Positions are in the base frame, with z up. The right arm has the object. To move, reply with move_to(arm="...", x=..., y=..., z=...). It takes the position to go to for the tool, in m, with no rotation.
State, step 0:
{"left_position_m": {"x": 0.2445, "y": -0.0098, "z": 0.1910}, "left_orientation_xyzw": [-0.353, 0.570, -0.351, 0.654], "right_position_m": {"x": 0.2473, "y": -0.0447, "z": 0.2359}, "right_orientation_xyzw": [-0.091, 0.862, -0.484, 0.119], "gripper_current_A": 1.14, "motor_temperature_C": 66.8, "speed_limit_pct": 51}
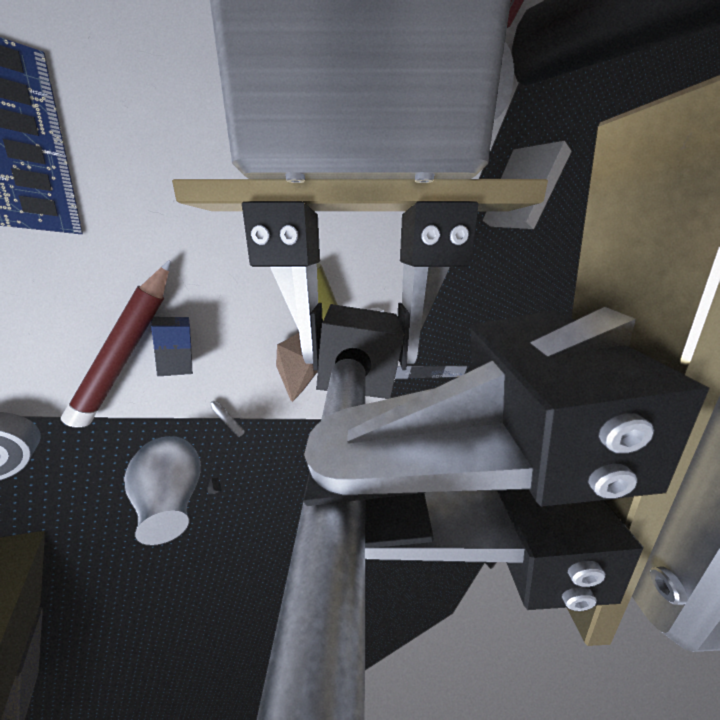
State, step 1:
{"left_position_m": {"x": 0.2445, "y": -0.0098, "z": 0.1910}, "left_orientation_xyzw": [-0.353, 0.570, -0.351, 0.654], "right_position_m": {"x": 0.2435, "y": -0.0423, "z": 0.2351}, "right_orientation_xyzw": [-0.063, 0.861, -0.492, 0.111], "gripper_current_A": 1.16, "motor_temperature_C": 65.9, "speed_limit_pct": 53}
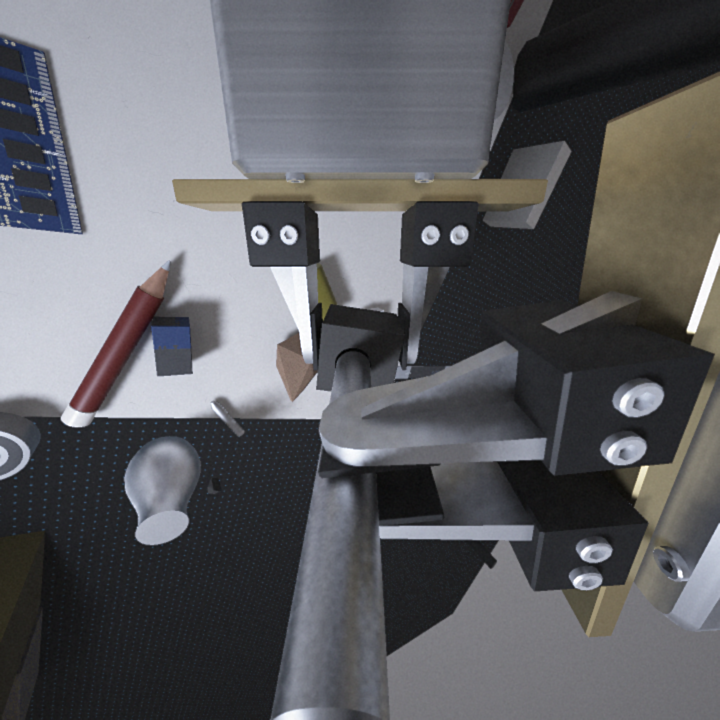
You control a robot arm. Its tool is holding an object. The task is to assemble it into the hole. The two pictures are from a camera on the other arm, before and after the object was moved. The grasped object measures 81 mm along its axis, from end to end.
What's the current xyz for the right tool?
{"x": 0.2435, "y": -0.0423, "z": 0.2351}

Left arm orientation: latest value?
[-0.353, 0.570, -0.351, 0.654]

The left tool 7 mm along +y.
move_to(arm="left", x=0.2445, y=-0.0028, z=0.1910)
